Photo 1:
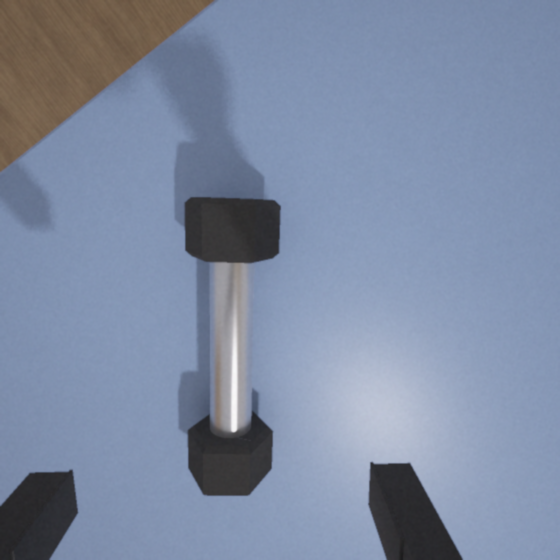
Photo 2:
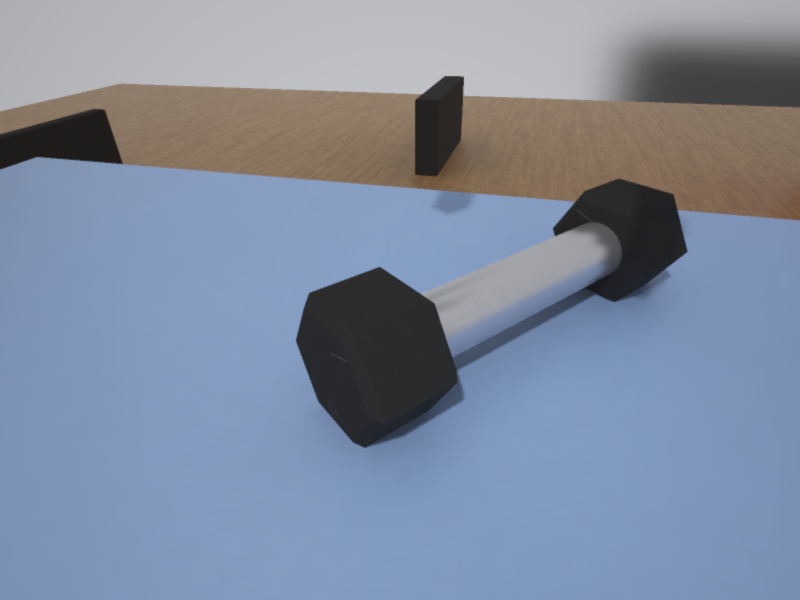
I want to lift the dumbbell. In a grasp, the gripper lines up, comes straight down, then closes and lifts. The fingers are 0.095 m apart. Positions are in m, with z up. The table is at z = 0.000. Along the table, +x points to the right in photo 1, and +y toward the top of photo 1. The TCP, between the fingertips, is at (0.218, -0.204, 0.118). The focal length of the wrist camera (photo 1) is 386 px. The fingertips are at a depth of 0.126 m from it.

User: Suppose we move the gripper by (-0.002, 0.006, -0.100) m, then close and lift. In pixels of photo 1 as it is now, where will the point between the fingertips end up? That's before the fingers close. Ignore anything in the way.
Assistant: (239, 352)

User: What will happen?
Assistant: It's held firmly, and lifts cleanly.

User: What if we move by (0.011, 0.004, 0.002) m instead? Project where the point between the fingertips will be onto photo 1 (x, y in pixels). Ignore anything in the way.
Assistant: (258, 479)

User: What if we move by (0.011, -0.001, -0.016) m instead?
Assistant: (259, 455)
